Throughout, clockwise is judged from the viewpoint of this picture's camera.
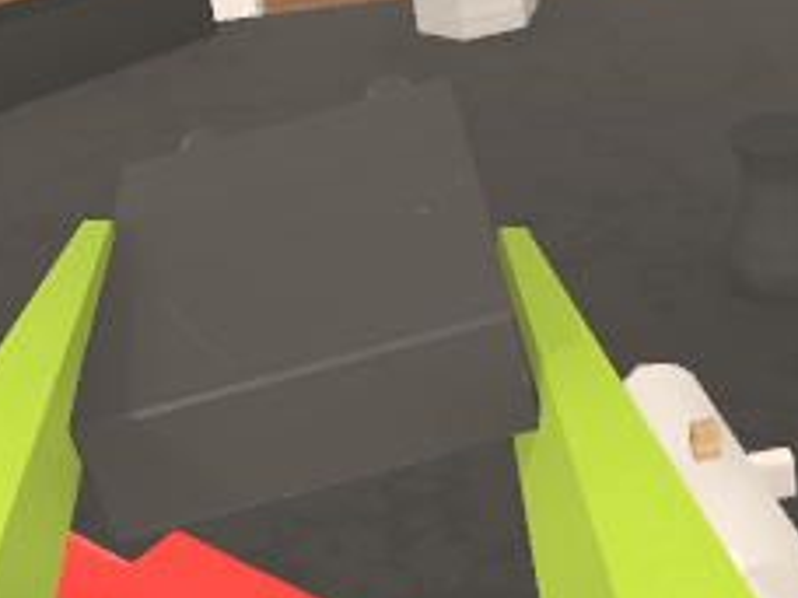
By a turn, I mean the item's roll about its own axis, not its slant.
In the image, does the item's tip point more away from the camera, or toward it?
away
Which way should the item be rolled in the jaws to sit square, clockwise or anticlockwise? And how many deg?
clockwise, 18°
